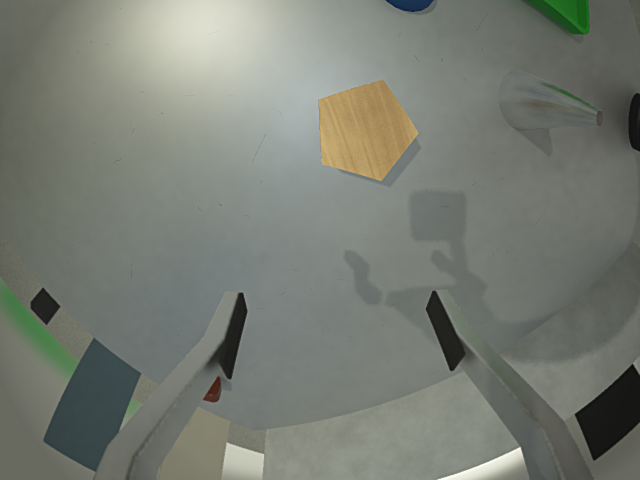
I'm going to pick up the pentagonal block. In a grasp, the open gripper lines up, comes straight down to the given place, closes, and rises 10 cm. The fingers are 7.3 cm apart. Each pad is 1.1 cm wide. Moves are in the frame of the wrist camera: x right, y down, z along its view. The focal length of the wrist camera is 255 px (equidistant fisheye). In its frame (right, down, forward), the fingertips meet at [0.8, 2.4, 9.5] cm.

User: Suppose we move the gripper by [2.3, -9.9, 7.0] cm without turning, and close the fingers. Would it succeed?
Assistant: Yes.

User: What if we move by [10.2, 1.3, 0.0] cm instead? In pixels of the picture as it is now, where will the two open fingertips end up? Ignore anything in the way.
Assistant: [484, 321] and [568, 303]

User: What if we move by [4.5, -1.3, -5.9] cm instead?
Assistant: [425, 313] and [619, 278]

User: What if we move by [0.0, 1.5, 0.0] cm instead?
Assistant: [248, 338] and [425, 334]

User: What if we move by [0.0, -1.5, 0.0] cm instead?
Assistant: [244, 264] and [430, 263]

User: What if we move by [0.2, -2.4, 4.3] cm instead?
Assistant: [271, 239] and [402, 240]

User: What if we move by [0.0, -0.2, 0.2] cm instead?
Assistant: [245, 296] and [426, 295]

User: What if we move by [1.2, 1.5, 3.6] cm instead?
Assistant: [287, 314] and [420, 310]

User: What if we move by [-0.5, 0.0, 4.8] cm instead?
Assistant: [261, 281] and [387, 281]
